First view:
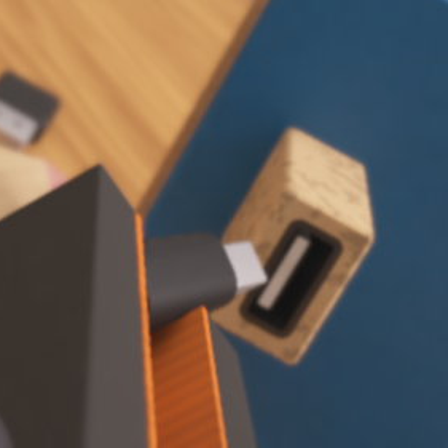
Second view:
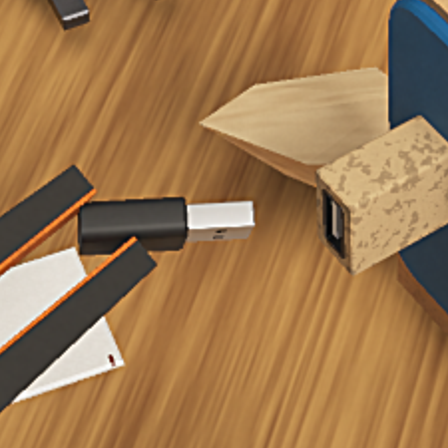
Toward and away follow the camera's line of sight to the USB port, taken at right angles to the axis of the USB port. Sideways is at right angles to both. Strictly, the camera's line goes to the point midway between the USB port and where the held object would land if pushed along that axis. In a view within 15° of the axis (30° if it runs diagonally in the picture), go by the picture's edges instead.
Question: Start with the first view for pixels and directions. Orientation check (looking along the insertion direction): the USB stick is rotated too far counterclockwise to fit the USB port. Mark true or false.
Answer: False
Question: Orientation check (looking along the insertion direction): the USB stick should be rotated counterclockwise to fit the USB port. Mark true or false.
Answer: True
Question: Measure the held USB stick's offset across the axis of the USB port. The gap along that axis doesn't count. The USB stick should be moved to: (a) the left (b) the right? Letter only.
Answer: b
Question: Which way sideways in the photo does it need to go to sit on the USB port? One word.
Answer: right
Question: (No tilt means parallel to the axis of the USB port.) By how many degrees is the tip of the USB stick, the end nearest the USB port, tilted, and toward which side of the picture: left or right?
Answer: 22° to the right
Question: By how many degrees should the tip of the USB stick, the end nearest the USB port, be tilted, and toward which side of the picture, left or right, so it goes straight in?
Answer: 22° to the left
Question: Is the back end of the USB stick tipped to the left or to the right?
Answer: left
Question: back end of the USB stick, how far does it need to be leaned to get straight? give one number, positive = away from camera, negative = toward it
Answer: +17°
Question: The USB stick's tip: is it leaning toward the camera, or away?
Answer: away
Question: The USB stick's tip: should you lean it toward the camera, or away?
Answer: toward
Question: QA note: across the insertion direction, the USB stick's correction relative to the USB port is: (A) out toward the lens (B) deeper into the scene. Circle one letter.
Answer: B
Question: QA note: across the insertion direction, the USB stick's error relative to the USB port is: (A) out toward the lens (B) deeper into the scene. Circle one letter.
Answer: A
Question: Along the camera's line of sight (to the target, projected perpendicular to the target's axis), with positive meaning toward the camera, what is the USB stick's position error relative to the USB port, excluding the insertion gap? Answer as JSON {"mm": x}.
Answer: {"mm": 3.9}
